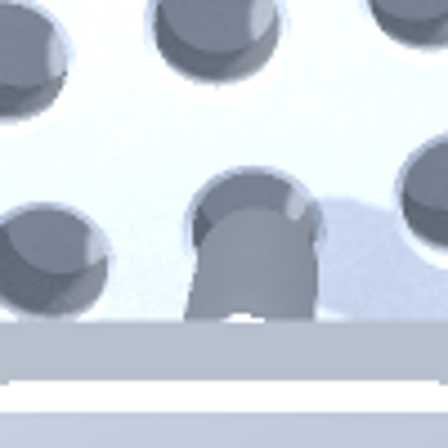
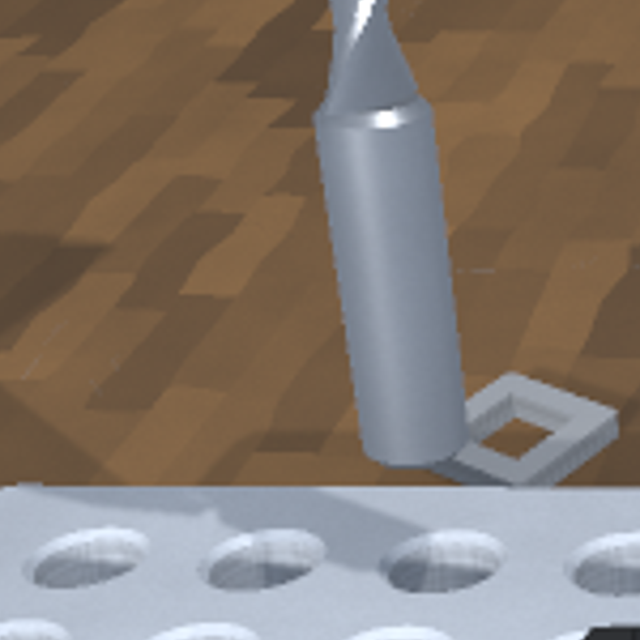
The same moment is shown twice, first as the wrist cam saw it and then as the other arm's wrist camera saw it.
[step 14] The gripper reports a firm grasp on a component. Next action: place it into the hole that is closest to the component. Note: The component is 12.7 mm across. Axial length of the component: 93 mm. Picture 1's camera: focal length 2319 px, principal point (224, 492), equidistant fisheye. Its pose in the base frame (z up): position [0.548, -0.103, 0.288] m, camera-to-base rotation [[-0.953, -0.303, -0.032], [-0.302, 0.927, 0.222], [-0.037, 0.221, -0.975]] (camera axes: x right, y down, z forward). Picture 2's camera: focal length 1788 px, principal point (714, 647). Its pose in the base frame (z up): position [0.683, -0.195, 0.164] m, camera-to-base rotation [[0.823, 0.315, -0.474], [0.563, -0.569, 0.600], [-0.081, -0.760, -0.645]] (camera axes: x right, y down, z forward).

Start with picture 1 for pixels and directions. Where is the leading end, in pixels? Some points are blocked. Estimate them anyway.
(257, 264)
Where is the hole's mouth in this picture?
(253, 235)
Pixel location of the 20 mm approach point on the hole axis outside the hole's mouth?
(253, 284)
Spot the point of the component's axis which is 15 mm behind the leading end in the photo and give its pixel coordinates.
(252, 303)
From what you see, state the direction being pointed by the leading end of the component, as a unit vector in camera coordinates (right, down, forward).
[0.05, -0.36, 0.93]
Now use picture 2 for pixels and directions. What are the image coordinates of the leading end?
(417, 451)
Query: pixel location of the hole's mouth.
(442, 561)
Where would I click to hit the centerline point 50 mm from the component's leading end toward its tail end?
(361, 23)
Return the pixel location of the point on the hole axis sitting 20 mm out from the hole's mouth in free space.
(418, 415)
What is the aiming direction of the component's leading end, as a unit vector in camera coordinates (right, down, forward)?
[0.03, 0.84, 0.54]
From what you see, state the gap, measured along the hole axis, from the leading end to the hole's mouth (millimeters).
15.7 mm
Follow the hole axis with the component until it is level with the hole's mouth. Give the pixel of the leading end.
(436, 564)
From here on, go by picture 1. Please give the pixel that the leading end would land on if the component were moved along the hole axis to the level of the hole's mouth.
(257, 226)
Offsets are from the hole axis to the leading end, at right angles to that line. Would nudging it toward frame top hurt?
Yes
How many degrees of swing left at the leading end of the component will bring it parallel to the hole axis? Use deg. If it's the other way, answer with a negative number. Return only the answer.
2
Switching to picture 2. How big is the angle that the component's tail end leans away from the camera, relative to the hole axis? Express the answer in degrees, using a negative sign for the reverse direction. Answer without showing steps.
-1
